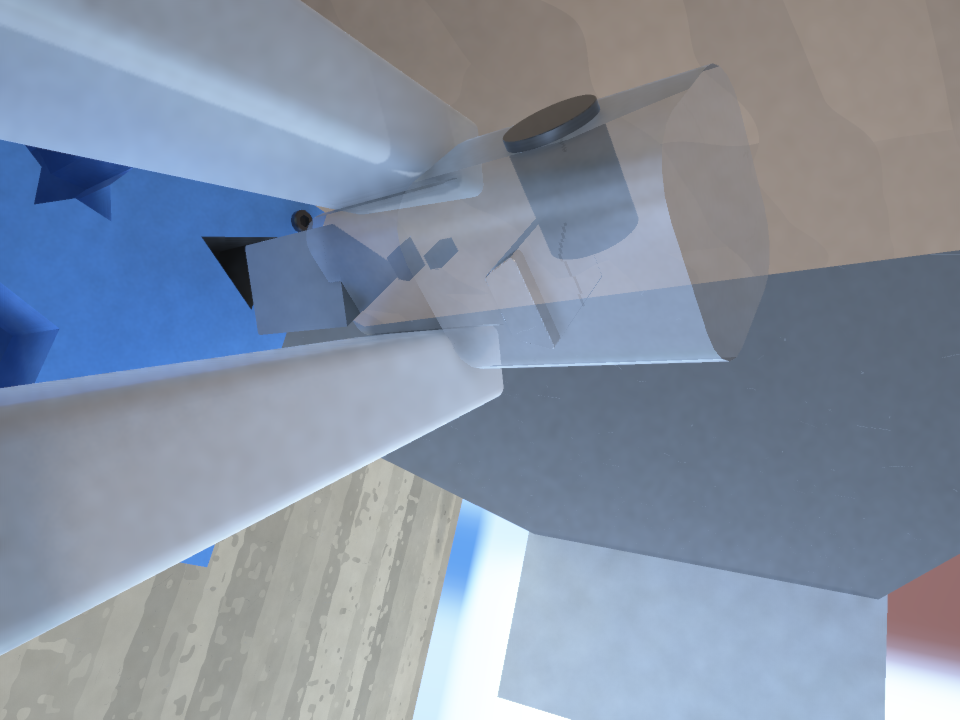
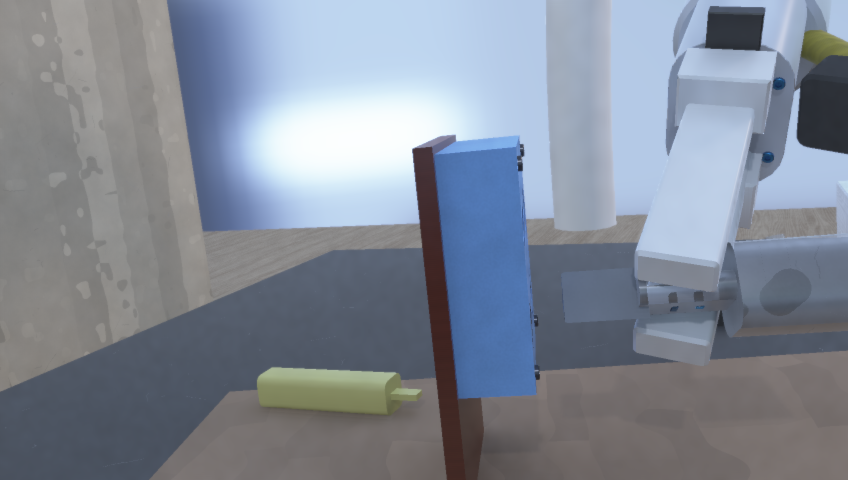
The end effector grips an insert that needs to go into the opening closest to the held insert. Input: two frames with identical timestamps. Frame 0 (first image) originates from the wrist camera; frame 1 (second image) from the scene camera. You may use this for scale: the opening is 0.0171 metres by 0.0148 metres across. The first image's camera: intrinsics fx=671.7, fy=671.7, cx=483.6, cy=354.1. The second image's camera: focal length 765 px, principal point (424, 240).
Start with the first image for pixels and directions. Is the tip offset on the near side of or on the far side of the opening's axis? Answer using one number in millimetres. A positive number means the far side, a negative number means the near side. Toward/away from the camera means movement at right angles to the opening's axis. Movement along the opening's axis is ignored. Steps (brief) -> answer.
The first image: tip at (272, 289), opening at (244, 261)
The second image: tip at (563, 301), opening at (531, 320)
Let g be the gap along the axis, d the offset away from the first image's camera, and s the offset downward in the first image
s ≈ 6.3 mm
In the first image it looks 3.5 mm out along the axis: 0.54 g + 0.84 d - 0.03 s = 3.5
In the second image it looks 10.6 mm out along the axis: 1.0 g - 0.01 d - 0.02 s = 10.6
Solving: g = 10.7 mm, d = -2.5 mm
=> -2.5
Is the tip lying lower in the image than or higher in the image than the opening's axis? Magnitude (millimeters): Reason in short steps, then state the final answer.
Tip at (272, 289), opening at (244, 261)
Gap along the axis ≈ 10.7 mm
Pushed straight in, it lands at (242, 294)
Its miss has a component of 31.9 px toward the bottom of the picture
Scale that way ≈ 5.06 px/mm
Offset = 31.9 / 5.06 = 6.3 mm
=> lower, 6.3 mm
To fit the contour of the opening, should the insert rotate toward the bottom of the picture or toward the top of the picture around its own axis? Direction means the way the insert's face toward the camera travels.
down
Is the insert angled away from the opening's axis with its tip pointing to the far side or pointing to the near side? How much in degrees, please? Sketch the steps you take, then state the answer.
If it were straight, the insert would be seen about 34° from end-on
It's seen about 34° from end-on
Its tail end leans 34 - 34 = 0°
=> 0 deg
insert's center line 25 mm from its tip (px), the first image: (359, 274)
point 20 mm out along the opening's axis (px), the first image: (304, 247)
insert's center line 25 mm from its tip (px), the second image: (642, 296)
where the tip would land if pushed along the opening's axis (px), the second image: (529, 303)
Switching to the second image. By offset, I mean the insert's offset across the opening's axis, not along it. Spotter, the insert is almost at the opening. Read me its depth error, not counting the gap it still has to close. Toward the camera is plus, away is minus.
+3.6 mm
